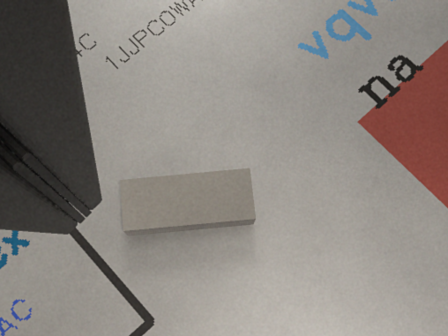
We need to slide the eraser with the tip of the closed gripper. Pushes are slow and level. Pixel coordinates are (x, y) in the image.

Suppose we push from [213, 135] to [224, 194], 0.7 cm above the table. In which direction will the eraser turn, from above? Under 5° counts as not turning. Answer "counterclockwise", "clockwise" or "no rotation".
clockwise
